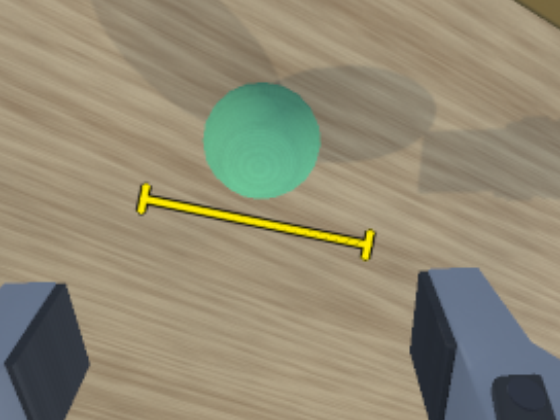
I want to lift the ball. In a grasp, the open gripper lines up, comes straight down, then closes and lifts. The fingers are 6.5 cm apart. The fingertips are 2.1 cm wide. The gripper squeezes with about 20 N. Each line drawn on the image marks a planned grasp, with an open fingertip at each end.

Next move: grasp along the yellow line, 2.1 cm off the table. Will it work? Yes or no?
No
